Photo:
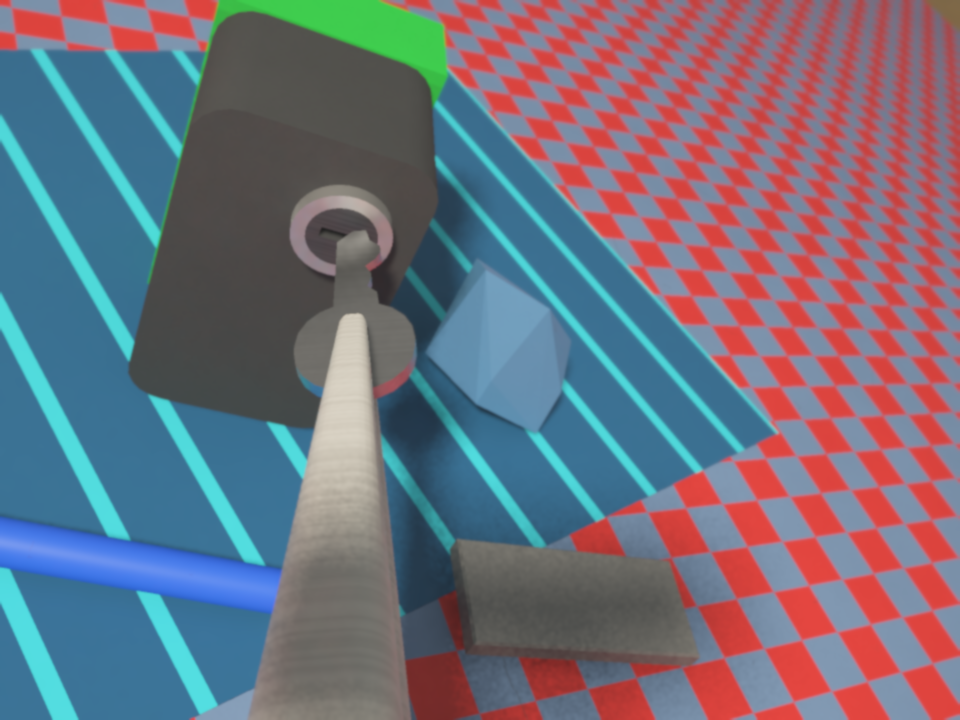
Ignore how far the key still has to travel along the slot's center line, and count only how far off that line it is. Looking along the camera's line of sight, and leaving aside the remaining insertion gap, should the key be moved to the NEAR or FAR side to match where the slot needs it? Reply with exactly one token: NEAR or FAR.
FAR
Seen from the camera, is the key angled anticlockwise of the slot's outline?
Yes
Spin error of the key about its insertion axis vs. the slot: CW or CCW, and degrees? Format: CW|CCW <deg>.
CCW 26
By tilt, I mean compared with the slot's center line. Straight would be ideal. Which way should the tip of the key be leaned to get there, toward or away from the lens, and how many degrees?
Away from the lens, 2°
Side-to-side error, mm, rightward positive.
3.5 mm
